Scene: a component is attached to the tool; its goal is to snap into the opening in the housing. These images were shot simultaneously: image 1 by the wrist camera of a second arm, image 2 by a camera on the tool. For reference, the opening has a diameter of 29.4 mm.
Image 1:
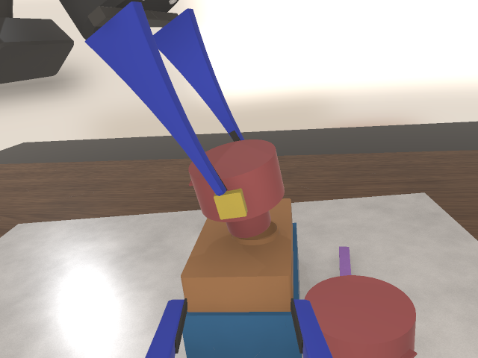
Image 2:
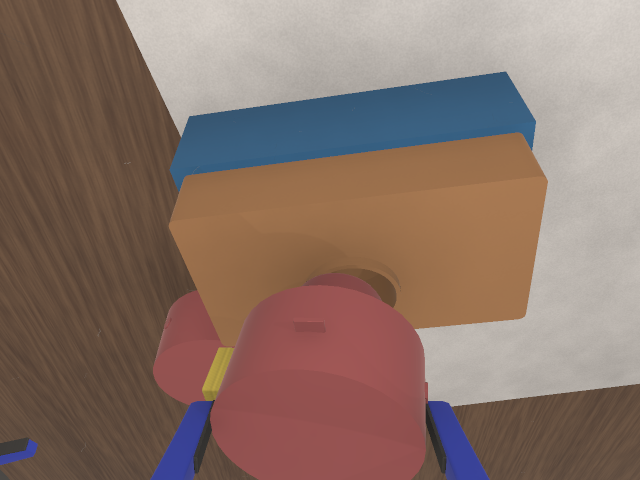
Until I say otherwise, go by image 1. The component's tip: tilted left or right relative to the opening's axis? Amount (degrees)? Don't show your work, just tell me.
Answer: 8° right
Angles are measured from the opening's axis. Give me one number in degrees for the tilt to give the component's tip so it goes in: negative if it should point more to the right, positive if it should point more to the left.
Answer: +8°
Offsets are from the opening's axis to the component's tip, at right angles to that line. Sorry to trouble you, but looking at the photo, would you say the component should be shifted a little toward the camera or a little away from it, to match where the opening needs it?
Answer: away
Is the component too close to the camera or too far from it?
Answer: Too close
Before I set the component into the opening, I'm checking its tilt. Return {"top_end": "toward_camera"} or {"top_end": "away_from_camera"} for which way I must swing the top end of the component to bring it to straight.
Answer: {"top_end": "away_from_camera"}
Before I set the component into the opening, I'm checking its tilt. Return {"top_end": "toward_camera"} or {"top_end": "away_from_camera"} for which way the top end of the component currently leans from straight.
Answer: {"top_end": "toward_camera"}
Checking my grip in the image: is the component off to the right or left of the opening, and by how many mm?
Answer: Left, 3.3 mm
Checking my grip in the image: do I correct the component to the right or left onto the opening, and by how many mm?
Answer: Right, 3.3 mm
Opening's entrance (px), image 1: x=255, y=228
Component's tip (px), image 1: x=249, y=225
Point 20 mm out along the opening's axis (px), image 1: x=252, y=201
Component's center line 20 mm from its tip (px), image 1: x=242, y=199
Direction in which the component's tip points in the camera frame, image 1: [0.23, 0.87, 0.43]
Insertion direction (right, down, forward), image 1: [0.10, 0.94, 0.32]
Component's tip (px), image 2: x=339, y=305
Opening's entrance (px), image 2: x=352, y=299
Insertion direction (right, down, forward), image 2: [0.00, -0.67, 0.74]
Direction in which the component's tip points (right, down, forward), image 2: [0.15, -0.59, 0.80]
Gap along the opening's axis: 4.7 mm
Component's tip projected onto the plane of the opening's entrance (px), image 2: x=338, y=295
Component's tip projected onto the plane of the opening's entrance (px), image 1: x=250, y=231
